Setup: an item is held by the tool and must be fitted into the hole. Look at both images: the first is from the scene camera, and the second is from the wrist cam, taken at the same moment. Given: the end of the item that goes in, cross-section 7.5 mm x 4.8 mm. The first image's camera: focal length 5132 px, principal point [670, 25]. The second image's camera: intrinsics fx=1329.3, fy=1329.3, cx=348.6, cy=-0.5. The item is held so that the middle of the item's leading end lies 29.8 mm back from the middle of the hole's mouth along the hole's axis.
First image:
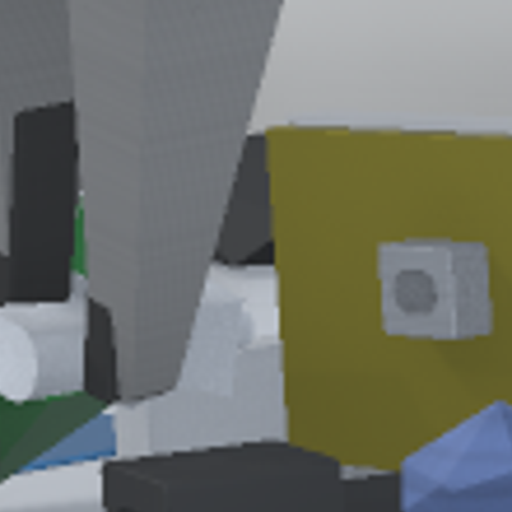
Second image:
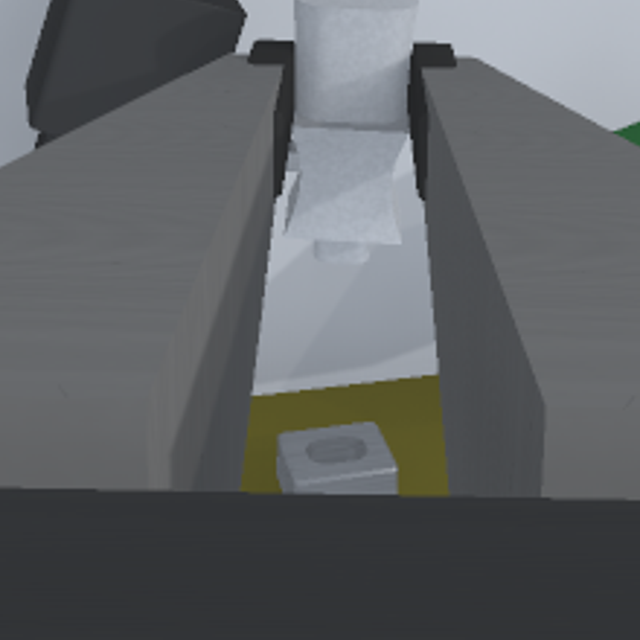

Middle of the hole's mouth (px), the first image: [415, 292]
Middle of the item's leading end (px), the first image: [236, 324]
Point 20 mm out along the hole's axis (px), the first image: [295, 313]
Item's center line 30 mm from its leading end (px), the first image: [40, 349]
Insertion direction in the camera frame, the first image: [0.73, -0.10, 0.68]
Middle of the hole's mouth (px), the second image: [336, 449]
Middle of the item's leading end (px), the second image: [340, 255]
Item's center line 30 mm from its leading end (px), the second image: [353, 42]
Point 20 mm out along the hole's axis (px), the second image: [341, 320]
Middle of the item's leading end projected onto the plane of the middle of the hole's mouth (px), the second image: [334, 449]
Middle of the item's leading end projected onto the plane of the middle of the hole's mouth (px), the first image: [416, 293]
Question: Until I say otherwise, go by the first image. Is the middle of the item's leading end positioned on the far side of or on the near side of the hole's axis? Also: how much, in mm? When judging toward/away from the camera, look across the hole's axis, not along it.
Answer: Near side, 0.3 mm
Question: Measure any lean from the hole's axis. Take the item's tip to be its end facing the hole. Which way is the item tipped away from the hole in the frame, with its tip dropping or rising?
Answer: dropping
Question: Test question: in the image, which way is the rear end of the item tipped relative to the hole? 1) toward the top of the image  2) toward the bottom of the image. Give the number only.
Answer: 1
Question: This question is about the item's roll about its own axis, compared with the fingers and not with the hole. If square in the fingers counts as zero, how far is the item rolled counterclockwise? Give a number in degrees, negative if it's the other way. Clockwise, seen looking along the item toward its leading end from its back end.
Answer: 0
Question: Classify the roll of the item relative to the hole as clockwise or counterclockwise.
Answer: Clockwise
